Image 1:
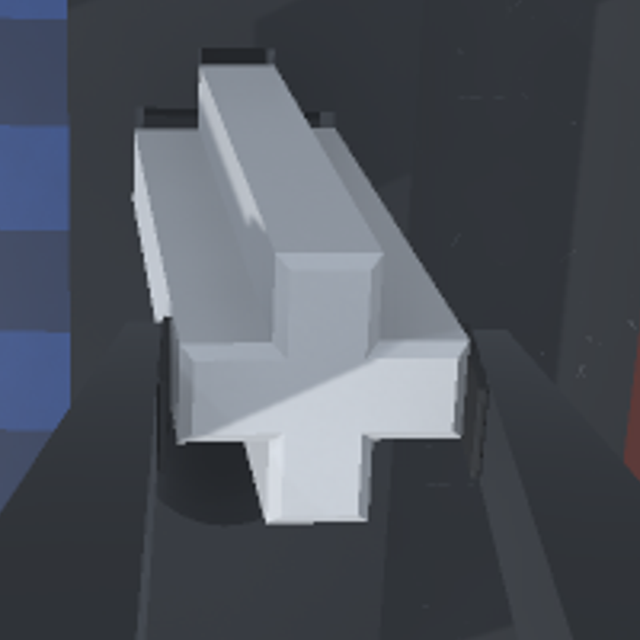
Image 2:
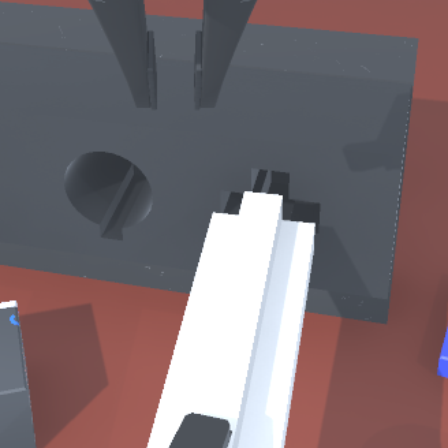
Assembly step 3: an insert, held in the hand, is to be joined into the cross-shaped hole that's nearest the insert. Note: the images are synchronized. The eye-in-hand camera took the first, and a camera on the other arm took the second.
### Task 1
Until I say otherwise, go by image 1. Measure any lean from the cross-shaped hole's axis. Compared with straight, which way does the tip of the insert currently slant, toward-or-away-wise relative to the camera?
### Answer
Away from the camera

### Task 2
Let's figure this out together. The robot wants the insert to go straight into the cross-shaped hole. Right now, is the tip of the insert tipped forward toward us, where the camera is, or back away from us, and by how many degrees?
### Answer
Back away from us, 2 degrees.

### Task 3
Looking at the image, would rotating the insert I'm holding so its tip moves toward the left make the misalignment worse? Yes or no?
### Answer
Yes

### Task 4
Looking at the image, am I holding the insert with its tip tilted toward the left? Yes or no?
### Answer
Yes
